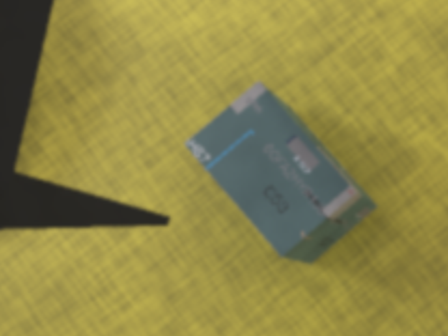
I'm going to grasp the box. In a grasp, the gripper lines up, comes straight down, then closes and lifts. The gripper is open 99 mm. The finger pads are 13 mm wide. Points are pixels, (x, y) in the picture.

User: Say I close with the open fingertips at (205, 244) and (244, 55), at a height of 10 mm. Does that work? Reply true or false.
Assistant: false
